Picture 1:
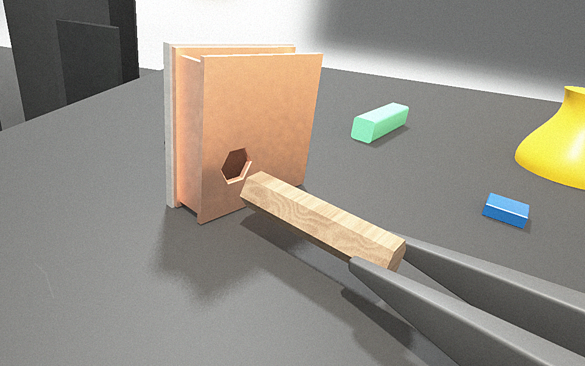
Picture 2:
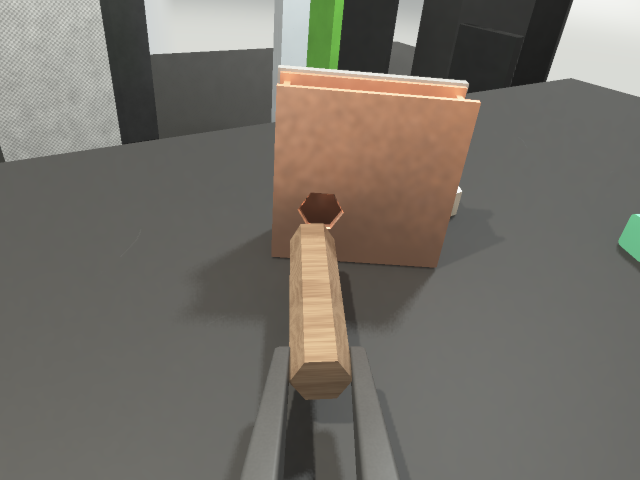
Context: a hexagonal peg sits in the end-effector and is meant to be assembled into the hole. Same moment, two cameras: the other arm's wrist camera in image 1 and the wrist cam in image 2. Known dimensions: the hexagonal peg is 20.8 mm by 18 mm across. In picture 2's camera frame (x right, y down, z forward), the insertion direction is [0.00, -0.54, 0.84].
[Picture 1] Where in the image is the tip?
(253, 188)
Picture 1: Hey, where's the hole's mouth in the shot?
(236, 165)
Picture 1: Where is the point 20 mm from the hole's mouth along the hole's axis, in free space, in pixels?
(261, 179)
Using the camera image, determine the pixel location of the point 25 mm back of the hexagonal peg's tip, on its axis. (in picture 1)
(289, 207)
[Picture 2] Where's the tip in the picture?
(312, 240)
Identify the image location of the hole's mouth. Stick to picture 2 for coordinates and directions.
(320, 211)
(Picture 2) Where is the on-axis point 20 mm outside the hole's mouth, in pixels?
(320, 232)
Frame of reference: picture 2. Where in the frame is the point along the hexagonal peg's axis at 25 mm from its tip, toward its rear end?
(314, 272)
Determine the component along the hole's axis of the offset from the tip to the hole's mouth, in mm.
18
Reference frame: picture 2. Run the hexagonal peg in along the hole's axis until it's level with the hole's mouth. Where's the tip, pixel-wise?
(312, 220)
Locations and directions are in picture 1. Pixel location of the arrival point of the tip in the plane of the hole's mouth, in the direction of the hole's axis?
(231, 176)
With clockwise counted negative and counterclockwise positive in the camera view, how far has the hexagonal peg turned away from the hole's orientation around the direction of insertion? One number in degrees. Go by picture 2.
+5°
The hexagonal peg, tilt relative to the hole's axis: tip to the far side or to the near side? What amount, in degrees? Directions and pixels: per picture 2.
0°
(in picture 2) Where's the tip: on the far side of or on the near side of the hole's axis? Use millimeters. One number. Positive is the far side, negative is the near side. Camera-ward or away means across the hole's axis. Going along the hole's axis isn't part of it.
+5
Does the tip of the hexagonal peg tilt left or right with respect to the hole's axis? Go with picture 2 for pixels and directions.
left
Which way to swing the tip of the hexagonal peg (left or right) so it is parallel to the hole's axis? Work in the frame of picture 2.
right
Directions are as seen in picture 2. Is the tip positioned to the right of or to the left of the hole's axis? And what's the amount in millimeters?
4 mm left
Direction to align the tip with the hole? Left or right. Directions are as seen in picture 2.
right
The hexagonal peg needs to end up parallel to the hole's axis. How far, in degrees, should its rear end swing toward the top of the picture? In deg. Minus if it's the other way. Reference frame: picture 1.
-2
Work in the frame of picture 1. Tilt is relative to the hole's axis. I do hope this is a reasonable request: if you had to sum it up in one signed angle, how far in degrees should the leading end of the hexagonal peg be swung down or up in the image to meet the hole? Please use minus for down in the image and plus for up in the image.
+2°
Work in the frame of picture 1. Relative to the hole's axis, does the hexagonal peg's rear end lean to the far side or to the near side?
far side
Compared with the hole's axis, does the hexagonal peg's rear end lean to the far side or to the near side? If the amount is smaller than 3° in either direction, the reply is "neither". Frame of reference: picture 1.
neither
